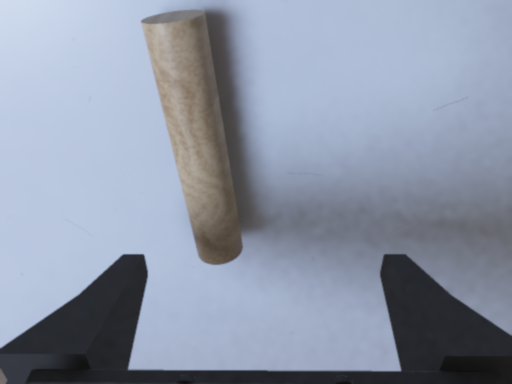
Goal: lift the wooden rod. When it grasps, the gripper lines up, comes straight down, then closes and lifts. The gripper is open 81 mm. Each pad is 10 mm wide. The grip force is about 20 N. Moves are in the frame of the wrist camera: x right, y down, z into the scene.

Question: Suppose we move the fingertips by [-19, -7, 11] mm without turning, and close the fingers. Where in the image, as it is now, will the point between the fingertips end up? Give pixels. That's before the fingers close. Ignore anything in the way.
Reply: [212, 239]

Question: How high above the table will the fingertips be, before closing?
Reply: 18 mm

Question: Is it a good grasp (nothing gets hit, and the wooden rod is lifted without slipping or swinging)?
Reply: No

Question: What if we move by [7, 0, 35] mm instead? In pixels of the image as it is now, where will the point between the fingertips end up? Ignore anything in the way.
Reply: [277, 249]

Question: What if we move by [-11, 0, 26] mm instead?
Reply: [234, 252]

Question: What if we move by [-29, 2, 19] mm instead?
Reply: [188, 260]
